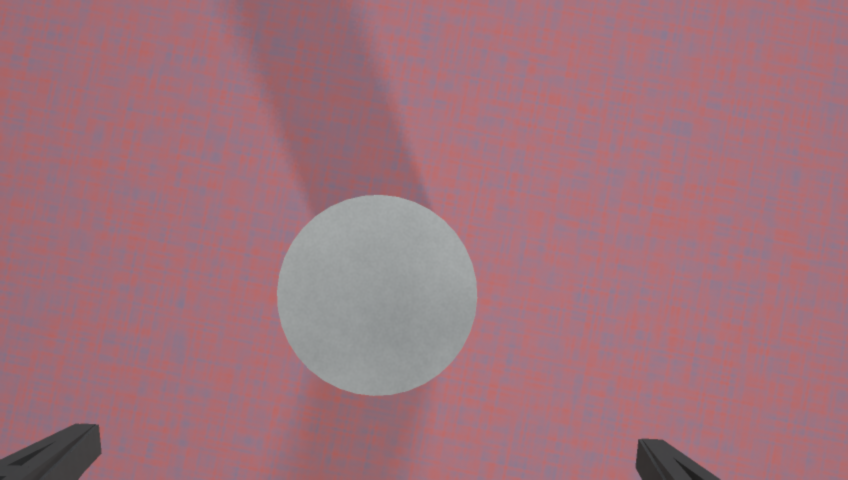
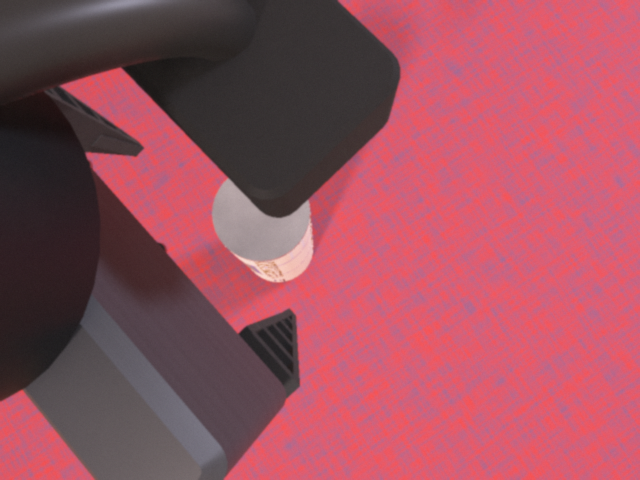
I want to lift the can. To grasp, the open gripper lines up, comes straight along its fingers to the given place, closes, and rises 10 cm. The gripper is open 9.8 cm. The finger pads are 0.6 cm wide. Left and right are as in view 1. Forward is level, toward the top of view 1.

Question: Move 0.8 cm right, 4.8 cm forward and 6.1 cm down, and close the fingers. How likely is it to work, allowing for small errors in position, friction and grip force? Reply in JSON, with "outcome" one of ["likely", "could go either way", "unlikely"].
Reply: {"outcome": "unlikely"}

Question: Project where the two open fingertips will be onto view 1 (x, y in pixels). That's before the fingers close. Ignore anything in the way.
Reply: [243, 207] and [591, 215]

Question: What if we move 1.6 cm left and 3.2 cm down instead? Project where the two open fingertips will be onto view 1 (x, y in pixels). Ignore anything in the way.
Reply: [103, 401] and [523, 413]
